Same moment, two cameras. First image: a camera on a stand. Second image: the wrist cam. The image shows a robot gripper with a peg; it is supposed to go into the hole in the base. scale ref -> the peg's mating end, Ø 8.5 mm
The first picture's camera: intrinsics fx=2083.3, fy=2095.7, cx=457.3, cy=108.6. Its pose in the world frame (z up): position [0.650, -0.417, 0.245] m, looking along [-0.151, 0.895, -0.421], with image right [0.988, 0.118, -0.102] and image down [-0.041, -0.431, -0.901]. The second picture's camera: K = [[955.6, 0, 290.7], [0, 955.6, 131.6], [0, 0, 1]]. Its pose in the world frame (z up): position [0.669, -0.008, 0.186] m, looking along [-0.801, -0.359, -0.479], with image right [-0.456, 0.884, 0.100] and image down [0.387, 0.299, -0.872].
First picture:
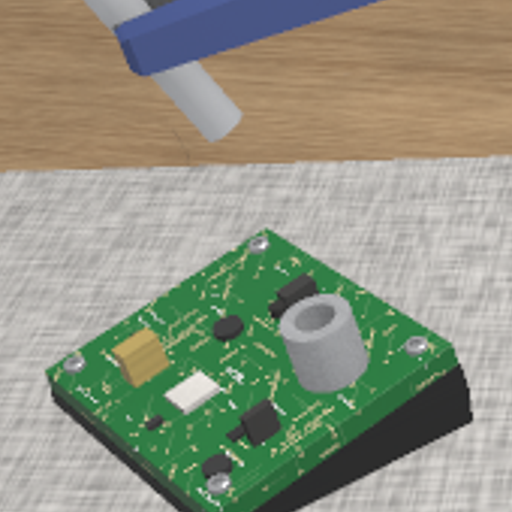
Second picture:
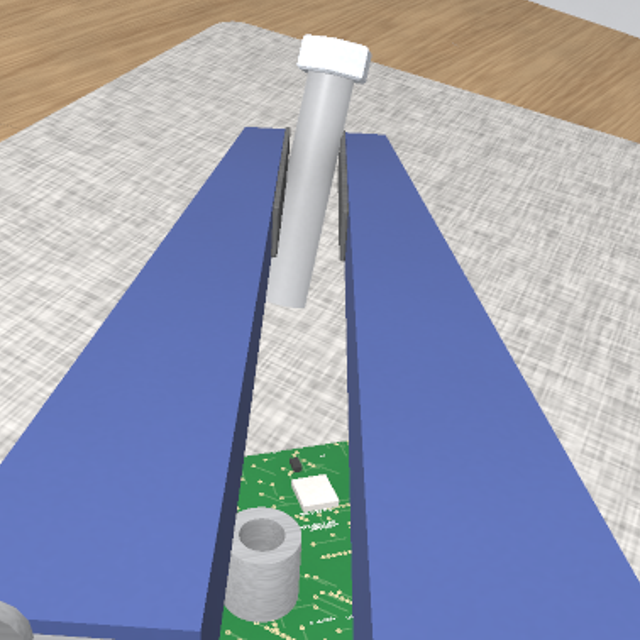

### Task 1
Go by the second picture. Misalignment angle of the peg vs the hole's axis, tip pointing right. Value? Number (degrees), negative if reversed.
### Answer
-10
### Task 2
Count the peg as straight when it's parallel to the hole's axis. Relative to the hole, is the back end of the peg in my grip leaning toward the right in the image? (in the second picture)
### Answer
Yes
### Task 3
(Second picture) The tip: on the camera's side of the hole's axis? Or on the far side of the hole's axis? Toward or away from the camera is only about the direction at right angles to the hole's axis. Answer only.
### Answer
Far side
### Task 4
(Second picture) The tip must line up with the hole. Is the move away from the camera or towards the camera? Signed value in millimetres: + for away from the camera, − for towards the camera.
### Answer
-3.4
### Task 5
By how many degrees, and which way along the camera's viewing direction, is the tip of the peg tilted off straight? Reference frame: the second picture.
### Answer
19° toward the camera
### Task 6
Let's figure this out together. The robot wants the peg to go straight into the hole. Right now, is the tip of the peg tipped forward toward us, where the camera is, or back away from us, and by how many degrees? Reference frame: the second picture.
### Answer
Forward toward us, 19 degrees.
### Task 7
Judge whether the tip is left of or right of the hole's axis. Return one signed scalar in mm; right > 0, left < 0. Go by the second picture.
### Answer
1.7
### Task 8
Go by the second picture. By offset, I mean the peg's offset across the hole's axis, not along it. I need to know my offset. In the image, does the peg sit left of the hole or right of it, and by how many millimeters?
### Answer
Right of it, 1.7 mm
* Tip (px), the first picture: (225, 126)
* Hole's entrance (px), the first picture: (314, 317)
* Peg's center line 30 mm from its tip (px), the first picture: (124, 13)
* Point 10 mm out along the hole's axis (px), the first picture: (300, 279)
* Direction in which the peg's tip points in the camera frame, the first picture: [0.59, 0.71, 0.39]
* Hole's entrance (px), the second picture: (262, 534)
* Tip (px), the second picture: (282, 301)
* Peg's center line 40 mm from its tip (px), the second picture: (329, 84)
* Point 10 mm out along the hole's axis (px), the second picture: (264, 491)
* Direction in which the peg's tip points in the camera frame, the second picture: [-0.21, 0.98, -0.02]
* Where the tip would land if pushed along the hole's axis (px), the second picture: (271, 522)
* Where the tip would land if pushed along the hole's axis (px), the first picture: (297, 319)
